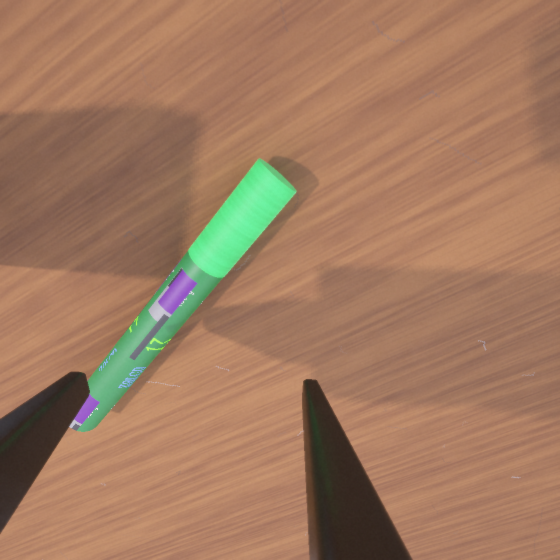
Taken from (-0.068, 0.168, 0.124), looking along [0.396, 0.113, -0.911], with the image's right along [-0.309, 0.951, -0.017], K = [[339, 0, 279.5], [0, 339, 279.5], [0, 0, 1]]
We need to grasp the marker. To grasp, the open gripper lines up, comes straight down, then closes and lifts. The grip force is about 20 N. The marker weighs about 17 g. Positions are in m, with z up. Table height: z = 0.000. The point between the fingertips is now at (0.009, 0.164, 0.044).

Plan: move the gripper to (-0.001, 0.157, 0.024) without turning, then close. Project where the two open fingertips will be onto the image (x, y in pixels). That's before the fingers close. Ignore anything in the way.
(97, 316) and (287, 322)

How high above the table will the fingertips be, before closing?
0.024 m

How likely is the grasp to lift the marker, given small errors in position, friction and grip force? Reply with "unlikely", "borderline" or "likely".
unlikely
